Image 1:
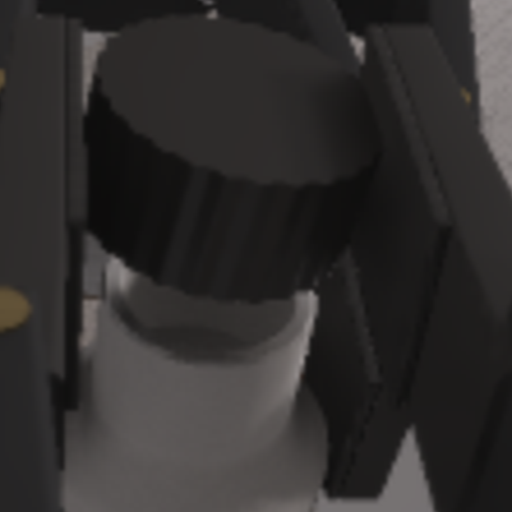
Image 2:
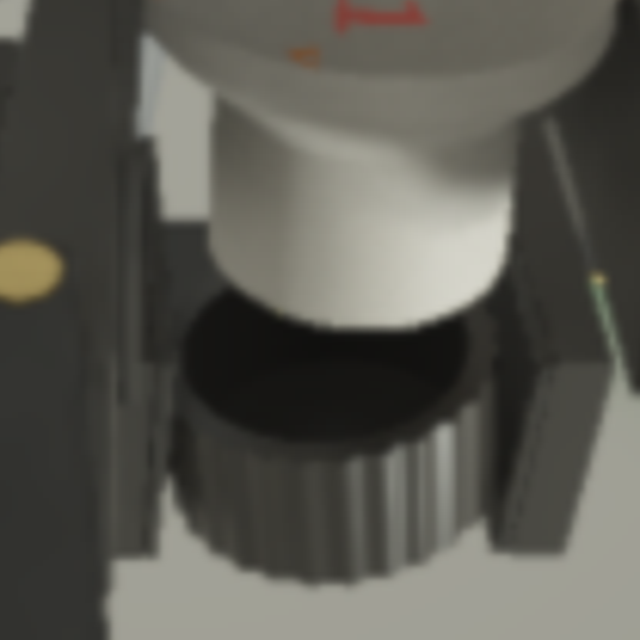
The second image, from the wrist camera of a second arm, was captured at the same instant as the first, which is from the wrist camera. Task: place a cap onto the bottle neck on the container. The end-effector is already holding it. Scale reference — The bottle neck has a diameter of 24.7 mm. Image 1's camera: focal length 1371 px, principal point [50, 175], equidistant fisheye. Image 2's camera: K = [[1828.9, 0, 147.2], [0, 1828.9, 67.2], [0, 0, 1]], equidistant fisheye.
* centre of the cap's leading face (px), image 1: [208, 207]
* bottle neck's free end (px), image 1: [209, 288]
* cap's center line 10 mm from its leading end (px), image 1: [231, 131]
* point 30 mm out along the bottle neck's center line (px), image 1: [247, 63]
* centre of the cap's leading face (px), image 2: [325, 344]
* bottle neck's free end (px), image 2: [355, 237]
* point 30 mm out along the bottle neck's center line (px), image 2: [332, 496]
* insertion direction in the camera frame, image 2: [0.00, -0.86, -0.51]
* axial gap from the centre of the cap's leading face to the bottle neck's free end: 12.3 mm
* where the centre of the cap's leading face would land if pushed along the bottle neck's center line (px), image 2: [333, 231]
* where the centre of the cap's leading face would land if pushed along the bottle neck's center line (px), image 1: [194, 293]

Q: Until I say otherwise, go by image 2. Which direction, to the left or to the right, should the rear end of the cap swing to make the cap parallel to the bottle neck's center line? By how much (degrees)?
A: 6.5° left

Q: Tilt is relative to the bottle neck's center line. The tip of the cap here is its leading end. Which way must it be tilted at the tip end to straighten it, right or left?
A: right

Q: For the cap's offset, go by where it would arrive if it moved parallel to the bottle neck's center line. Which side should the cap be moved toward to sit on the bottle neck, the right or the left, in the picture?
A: right

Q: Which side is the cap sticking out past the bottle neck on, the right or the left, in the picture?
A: left
